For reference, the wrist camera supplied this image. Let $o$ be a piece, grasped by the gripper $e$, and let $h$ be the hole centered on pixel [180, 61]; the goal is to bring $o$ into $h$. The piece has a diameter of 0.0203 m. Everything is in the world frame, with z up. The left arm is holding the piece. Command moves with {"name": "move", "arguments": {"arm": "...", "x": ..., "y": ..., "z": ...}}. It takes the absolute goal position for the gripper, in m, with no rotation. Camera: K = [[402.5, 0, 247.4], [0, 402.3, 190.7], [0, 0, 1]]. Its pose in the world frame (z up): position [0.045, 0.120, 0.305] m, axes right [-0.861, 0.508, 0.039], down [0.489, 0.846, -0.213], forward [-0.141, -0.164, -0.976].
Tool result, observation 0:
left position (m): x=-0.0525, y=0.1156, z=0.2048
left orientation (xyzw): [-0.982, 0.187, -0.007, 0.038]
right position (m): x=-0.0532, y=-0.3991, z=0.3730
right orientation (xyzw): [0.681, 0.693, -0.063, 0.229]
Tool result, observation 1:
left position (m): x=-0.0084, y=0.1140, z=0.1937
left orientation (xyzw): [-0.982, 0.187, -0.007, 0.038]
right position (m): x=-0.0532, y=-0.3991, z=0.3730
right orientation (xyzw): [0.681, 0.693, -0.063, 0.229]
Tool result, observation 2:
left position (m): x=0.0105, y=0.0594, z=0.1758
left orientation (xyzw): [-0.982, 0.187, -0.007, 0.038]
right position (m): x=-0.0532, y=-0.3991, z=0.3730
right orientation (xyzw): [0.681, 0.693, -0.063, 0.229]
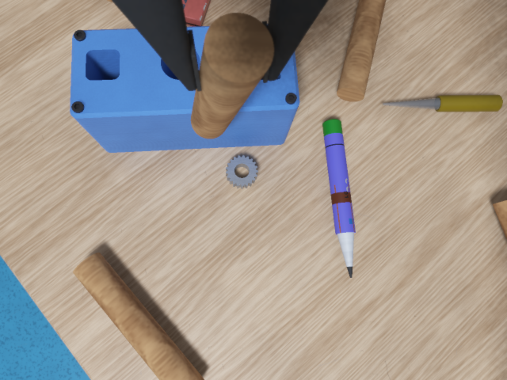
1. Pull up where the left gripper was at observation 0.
x=-0.0525, y=0.1156, z=0.2048

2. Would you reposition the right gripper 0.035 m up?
{"name": "move", "arguments": {"arm": "right", "x": -0.0532, "y": -0.3991, "z": 0.4080}}
